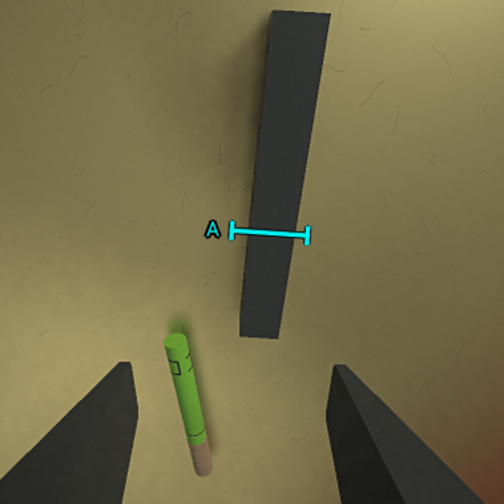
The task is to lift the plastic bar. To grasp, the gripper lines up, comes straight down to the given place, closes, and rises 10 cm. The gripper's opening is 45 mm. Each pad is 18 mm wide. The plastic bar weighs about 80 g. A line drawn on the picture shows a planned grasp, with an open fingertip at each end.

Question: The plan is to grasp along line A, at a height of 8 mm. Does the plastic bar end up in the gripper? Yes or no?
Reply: Yes
